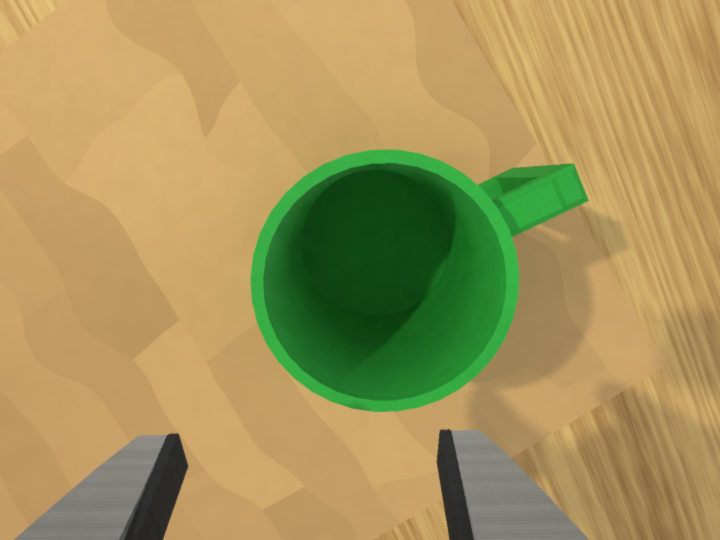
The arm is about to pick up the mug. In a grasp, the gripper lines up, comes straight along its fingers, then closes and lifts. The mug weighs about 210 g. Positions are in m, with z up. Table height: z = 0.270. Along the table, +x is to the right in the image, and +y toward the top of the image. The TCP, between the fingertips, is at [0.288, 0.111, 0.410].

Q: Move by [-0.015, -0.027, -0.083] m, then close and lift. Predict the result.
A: The fingers miss it, and close on air.
